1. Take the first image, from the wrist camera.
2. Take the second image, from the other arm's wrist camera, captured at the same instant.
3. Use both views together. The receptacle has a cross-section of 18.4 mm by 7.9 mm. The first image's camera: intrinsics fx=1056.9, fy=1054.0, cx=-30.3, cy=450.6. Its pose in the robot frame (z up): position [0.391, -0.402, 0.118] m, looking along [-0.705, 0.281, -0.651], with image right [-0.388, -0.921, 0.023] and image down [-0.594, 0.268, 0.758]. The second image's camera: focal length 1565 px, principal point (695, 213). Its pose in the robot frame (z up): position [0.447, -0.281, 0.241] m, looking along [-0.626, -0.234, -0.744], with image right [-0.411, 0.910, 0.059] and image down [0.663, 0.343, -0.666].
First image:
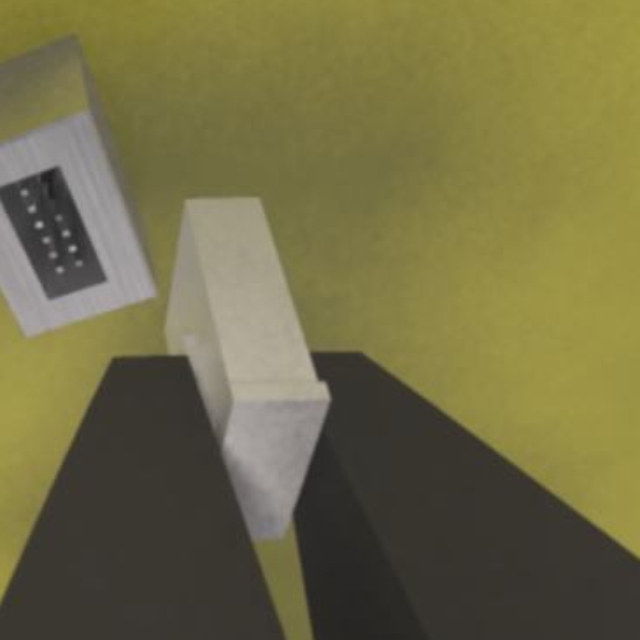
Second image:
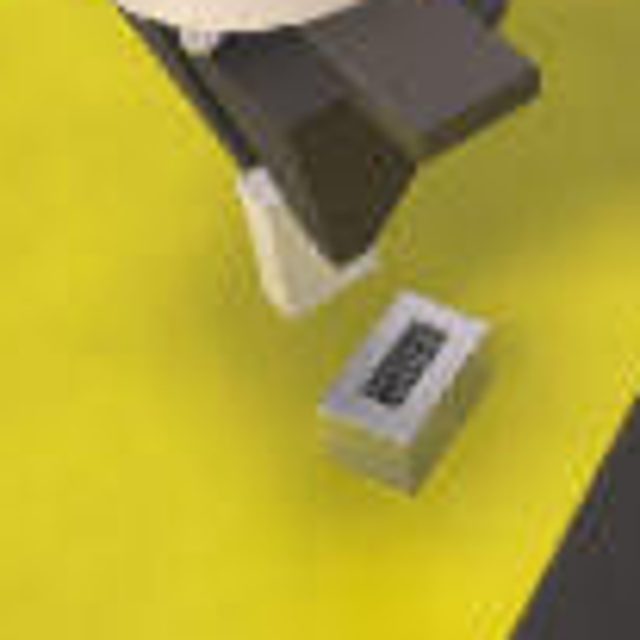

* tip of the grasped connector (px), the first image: (208, 266)
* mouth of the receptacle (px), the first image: (53, 237)
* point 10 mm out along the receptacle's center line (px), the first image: (60, 292)
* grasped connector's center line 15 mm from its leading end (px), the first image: (232, 362)
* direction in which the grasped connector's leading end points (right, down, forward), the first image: [-0.01, -0.75, 0.66]
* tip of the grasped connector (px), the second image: (322, 281)
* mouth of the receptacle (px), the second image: (405, 362)
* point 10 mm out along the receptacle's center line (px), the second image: (400, 327)
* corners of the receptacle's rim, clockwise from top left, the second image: (413, 317), (451, 333), (397, 410), (357, 393)
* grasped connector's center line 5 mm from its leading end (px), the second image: (319, 263)
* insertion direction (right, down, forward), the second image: [-0.06, 0.67, 0.74]
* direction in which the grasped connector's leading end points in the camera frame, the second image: [-0.06, 0.65, 0.75]
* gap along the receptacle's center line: 11.7 mm
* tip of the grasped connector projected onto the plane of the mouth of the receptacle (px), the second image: (330, 322)
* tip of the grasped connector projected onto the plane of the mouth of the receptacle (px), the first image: (191, 201)

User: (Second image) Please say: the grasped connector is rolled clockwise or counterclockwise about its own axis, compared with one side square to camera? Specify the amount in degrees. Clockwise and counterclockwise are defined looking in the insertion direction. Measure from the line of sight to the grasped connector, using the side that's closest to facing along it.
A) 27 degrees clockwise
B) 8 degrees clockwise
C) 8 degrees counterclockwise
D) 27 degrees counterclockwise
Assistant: D

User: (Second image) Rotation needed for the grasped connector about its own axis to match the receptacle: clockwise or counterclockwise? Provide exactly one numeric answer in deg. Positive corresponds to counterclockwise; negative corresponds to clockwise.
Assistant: 22

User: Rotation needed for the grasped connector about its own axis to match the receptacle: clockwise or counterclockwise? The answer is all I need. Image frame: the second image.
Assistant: counterclockwise

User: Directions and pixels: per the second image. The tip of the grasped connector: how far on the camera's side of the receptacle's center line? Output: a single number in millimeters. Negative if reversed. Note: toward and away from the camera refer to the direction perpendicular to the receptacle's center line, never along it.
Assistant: -11.5

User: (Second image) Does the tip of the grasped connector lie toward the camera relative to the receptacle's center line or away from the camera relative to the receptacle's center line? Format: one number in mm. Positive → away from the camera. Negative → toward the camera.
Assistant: 11.5

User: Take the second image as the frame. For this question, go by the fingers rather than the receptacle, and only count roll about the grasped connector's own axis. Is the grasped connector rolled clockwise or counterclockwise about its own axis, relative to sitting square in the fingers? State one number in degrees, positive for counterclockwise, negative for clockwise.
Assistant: 0

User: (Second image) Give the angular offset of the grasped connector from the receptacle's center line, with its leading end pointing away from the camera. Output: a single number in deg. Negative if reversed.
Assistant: 1

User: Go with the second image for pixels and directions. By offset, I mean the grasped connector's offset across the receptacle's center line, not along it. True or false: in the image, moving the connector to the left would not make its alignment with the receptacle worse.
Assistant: False
